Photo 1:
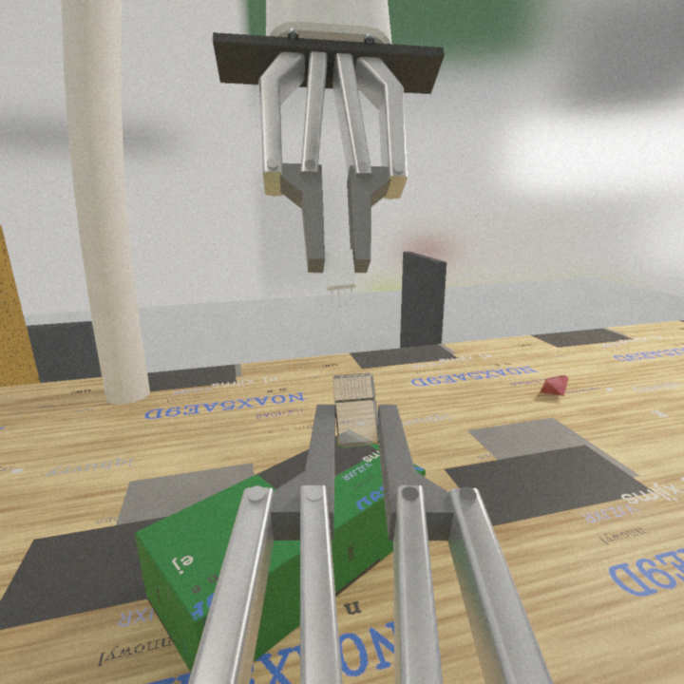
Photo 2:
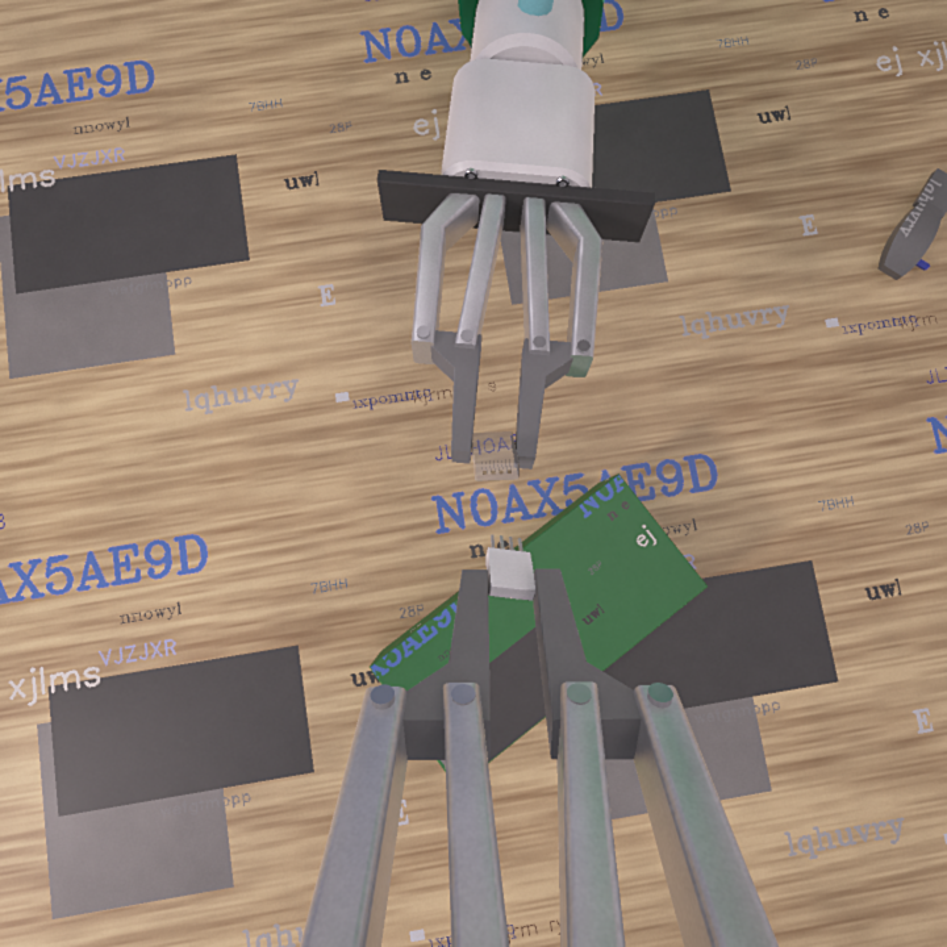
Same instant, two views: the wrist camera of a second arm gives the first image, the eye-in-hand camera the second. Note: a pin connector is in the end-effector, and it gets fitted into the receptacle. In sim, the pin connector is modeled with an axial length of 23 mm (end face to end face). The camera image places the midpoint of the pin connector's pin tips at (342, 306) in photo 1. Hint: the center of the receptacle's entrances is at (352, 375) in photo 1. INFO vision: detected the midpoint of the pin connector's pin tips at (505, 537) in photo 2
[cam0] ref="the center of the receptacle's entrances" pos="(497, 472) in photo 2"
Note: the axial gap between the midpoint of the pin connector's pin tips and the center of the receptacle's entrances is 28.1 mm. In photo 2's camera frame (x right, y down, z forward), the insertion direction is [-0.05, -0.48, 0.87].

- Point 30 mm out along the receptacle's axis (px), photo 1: (343, 296)
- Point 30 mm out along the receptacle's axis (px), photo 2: (506, 526)
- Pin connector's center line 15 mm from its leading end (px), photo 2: (509, 572)
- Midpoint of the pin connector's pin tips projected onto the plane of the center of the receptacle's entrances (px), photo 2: (497, 485)
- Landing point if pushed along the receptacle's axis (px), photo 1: (350, 378)
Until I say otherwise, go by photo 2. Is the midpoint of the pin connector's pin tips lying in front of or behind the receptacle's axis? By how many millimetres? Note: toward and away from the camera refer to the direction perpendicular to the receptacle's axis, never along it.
4.8 mm behind
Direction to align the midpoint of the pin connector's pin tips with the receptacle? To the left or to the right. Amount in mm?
0.8 mm right
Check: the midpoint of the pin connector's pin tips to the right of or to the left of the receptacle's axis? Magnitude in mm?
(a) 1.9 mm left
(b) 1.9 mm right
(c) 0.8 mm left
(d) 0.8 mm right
c
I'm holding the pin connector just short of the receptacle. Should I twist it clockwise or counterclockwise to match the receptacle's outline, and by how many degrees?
Counterclockwise, 11 degrees.
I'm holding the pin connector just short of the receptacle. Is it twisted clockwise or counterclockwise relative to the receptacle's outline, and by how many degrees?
Clockwise, 11 degrees.
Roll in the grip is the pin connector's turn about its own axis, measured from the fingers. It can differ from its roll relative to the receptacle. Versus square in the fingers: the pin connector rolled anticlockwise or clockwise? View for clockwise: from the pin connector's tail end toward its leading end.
Clockwise
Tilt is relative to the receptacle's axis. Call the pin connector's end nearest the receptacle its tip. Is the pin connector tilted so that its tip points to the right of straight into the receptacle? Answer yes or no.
yes
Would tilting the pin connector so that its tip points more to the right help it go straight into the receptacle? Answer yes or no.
no
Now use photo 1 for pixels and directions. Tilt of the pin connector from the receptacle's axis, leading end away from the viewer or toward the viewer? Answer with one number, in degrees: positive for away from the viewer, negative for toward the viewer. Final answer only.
-2
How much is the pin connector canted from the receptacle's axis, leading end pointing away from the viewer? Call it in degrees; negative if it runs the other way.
-2
